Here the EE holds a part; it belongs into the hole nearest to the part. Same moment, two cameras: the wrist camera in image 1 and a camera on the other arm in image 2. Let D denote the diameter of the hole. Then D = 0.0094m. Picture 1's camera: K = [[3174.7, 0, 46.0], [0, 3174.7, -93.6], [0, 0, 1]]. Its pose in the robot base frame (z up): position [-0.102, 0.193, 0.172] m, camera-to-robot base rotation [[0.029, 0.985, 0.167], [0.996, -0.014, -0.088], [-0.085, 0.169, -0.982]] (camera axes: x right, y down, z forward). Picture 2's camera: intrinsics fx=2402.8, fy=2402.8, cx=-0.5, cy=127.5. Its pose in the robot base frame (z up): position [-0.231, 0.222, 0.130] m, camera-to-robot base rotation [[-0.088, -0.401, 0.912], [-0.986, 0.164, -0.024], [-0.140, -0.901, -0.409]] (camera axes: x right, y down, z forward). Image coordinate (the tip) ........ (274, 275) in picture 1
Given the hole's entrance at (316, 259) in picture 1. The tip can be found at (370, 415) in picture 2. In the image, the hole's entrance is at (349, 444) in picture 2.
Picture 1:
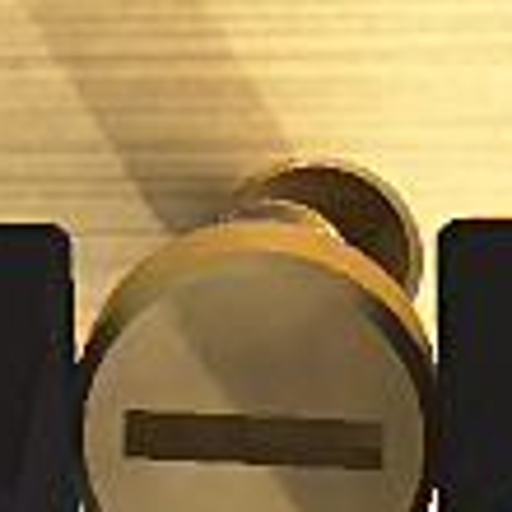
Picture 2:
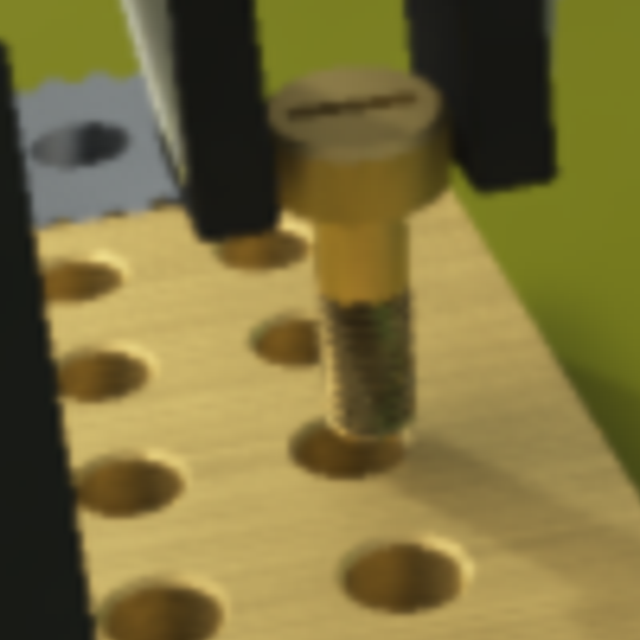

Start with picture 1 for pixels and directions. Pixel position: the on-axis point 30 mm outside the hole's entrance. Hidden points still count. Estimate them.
(315, 465)
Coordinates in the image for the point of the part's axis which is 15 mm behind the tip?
(264, 349)
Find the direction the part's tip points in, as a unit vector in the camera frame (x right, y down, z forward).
[0.10, -0.10, 0.99]
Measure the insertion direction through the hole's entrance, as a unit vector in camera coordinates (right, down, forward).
[0.08, -0.17, 0.98]
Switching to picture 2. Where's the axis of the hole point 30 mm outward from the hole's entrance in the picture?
(319, 128)
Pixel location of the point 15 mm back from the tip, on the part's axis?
(361, 265)
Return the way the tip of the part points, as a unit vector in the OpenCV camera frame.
[0.12, 0.88, 0.47]
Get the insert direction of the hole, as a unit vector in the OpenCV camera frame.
[0.14, 0.90, 0.41]
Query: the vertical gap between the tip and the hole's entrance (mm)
3
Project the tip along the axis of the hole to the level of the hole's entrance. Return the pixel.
(373, 440)
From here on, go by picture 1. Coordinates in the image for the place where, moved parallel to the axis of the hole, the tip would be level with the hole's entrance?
(275, 261)
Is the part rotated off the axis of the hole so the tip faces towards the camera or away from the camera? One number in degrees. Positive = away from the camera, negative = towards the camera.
4
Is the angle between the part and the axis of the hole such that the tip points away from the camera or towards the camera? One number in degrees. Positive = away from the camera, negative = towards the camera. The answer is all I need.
4
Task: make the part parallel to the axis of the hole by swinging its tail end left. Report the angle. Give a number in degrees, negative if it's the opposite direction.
-1
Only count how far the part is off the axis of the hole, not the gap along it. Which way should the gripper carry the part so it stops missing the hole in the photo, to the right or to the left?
It should carry it to the right.
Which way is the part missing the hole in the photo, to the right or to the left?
It's missing it to the left.
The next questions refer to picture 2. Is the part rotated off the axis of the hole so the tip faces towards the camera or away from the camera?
Away
